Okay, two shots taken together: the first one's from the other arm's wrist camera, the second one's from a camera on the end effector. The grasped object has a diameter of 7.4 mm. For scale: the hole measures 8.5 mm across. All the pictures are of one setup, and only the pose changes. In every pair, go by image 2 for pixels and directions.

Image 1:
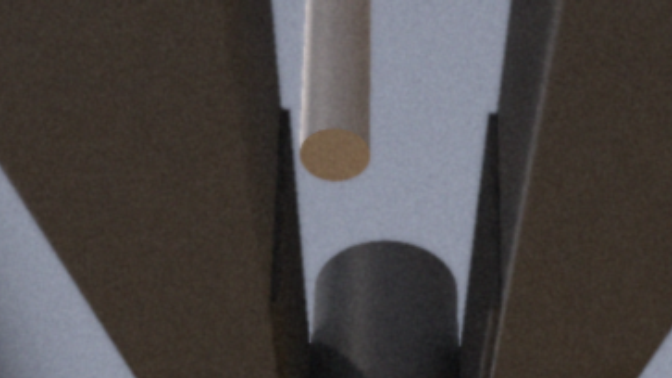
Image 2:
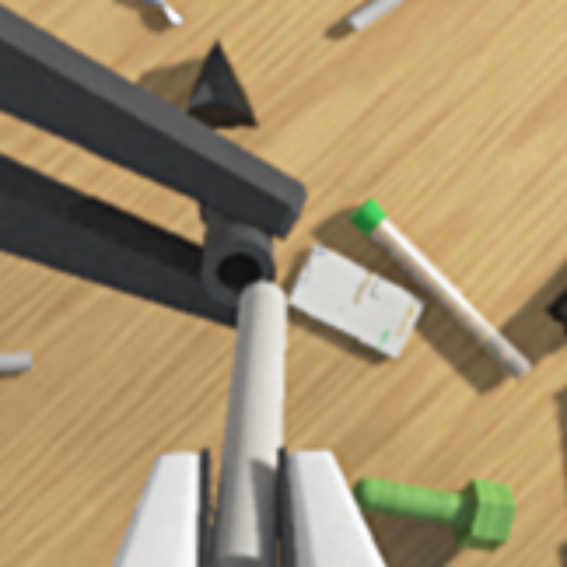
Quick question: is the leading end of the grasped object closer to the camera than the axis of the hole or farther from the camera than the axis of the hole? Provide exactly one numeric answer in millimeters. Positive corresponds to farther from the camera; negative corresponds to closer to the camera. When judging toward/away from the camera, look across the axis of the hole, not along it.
-4

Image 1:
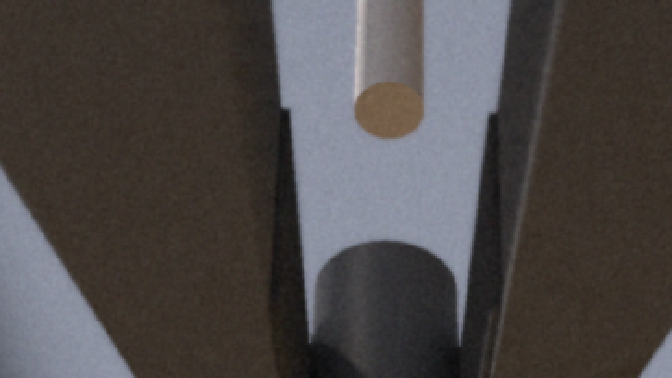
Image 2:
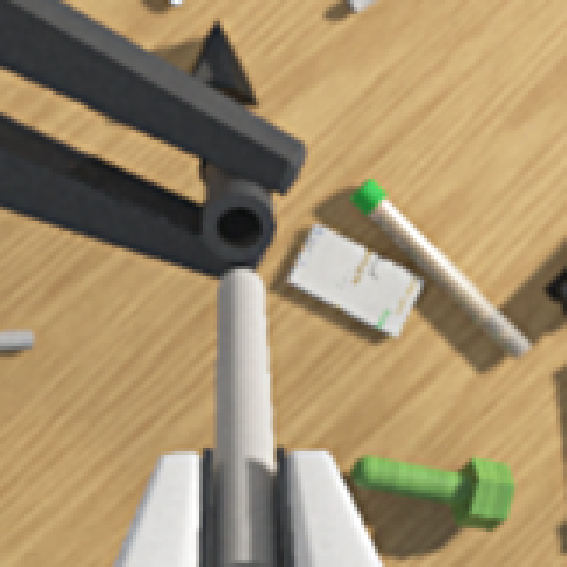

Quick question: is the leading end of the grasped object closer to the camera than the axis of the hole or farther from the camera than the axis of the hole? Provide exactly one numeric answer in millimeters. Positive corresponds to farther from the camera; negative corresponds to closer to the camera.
0

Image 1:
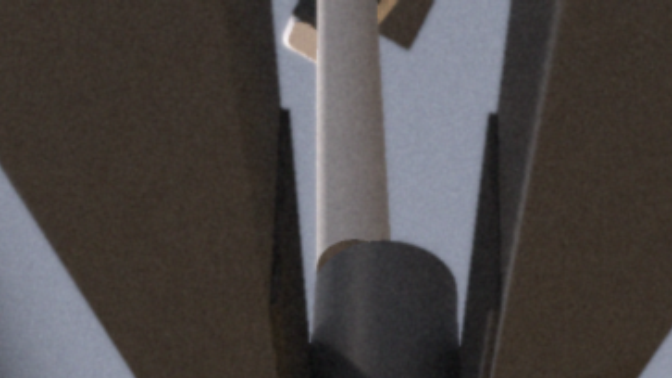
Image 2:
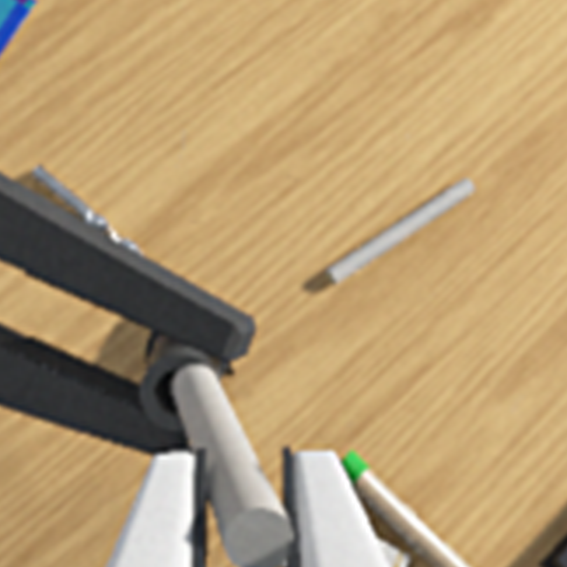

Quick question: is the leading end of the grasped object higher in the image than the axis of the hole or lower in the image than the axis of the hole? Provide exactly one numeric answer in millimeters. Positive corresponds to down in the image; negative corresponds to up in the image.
-2

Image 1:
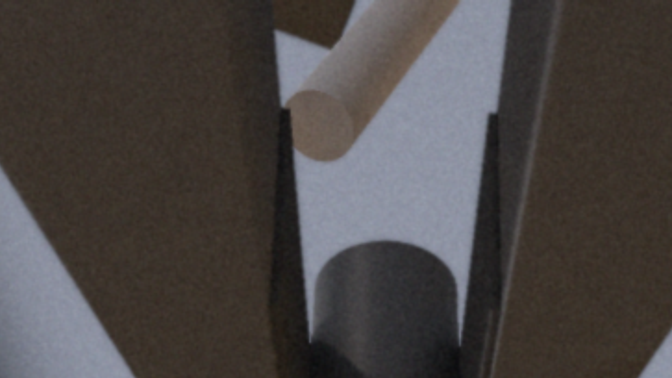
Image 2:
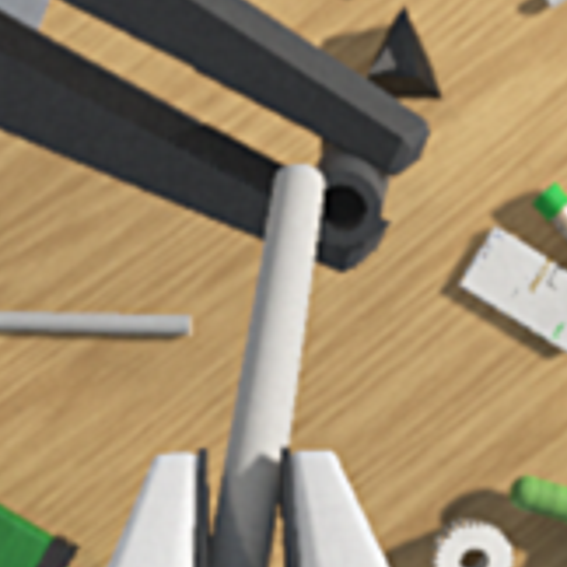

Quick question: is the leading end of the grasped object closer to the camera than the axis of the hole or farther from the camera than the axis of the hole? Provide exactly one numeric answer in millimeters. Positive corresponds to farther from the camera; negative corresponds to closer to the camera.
-7

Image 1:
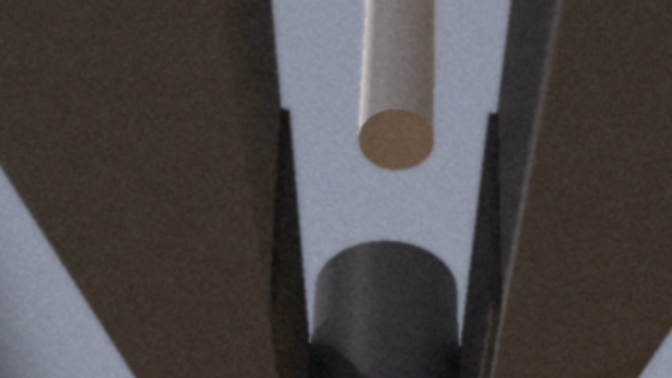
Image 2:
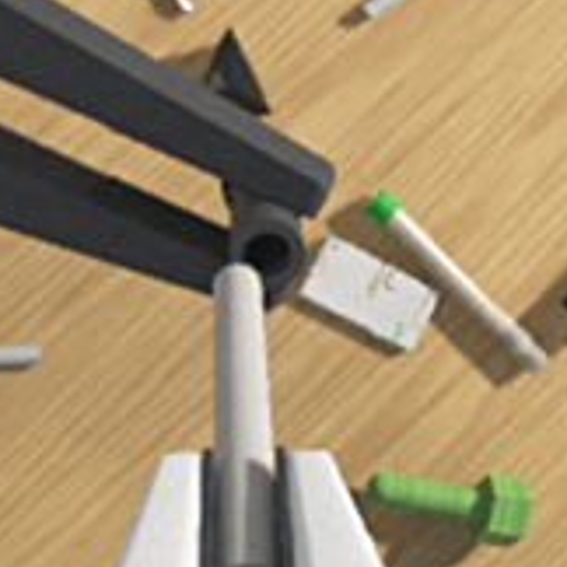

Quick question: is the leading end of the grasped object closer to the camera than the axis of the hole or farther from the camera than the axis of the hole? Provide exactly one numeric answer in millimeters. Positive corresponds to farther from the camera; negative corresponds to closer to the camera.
-1

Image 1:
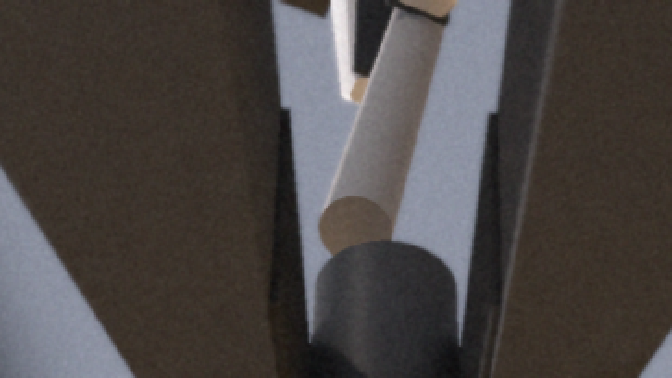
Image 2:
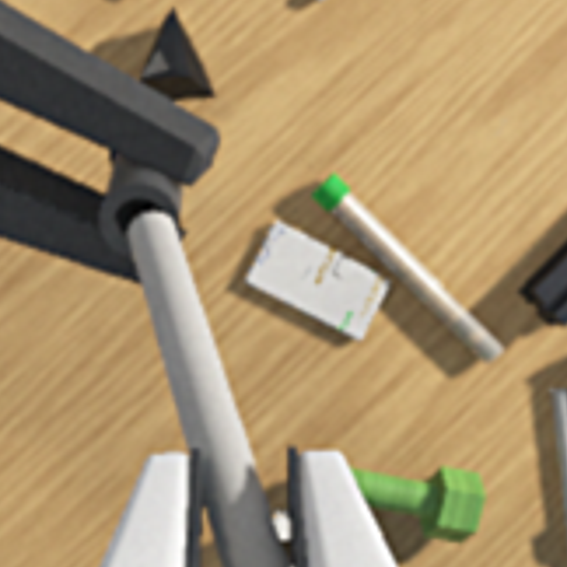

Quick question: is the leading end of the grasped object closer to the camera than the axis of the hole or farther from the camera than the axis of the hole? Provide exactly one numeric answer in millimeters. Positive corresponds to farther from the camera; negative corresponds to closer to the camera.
-3
